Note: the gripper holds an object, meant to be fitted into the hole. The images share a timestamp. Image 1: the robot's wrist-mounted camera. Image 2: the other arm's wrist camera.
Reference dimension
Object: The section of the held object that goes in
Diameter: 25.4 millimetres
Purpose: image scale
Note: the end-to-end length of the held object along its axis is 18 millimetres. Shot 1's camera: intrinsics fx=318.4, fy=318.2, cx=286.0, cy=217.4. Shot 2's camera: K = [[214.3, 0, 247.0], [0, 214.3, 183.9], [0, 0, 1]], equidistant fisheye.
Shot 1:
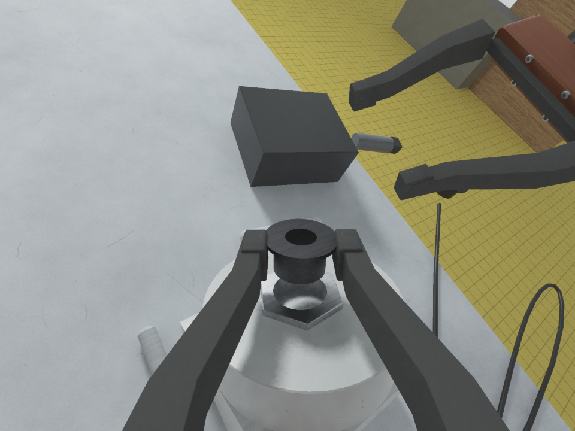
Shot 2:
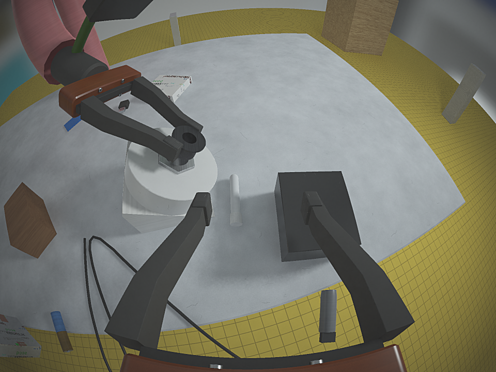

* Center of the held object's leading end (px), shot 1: (299, 267)
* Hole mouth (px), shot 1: (300, 289)
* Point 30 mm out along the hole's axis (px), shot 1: (301, 239)
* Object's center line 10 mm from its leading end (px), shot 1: (300, 250)
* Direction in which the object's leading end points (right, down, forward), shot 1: [-0.02, 0.88, 0.48]
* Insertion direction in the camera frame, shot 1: [-0.01, 0.87, 0.50]
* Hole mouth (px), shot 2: (176, 155)
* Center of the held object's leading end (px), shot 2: (183, 150)
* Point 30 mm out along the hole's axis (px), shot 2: (186, 134)
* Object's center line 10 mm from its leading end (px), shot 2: (186, 143)
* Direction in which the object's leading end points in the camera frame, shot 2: [-0.52, 0.55, 0.65]
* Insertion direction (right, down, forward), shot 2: [-0.50, 0.58, 0.64]
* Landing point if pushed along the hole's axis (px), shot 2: (180, 157)
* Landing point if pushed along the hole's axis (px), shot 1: (298, 284)
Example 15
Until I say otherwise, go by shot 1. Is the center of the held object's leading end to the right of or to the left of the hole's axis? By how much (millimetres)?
0.7 mm left
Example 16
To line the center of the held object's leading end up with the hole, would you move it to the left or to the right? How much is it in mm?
0.7 mm right
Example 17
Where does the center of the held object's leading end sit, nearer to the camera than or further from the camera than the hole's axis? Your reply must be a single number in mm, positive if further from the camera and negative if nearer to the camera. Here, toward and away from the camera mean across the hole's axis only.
+4.0
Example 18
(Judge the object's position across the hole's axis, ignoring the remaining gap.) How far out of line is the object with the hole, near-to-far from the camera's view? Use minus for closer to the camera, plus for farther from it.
+4.0 mm
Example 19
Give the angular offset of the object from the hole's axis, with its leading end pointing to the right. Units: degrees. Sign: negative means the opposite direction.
-1.0
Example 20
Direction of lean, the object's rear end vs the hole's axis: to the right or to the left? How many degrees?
1.0° right
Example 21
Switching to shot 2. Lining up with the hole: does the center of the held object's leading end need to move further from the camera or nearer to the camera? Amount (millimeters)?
0.6 mm further
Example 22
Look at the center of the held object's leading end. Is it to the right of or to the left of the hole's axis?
Right
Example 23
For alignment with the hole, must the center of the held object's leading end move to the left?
Yes
